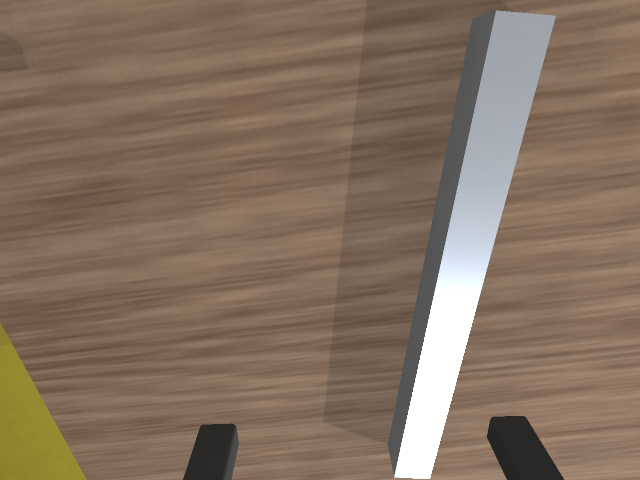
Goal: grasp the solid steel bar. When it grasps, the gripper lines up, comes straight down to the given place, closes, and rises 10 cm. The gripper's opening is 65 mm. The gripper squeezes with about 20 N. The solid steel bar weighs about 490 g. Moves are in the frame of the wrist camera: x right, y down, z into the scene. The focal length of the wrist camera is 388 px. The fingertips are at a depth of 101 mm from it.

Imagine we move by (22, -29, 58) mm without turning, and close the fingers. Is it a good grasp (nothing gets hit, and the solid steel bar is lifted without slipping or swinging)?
Yes

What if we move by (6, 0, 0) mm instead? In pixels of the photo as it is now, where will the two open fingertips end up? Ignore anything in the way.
(259, 433) and (509, 426)

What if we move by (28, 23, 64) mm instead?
(334, 413) and (487, 409)

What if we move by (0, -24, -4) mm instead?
(234, 348) and (495, 341)

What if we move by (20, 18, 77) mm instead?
(316, 388) and (458, 384)

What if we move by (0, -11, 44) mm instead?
(262, 346) and (436, 341)

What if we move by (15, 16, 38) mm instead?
(301, 425) and (483, 420)
